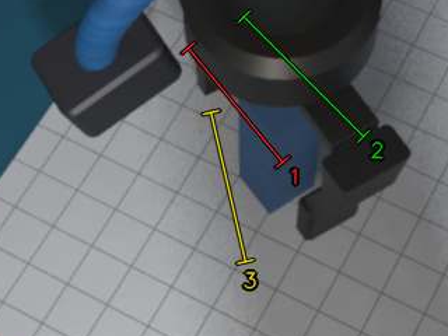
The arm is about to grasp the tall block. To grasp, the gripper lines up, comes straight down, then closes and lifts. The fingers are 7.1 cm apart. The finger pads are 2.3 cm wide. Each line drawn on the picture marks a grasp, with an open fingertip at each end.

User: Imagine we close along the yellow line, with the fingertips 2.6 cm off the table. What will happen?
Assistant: It slips out as the fingers close.
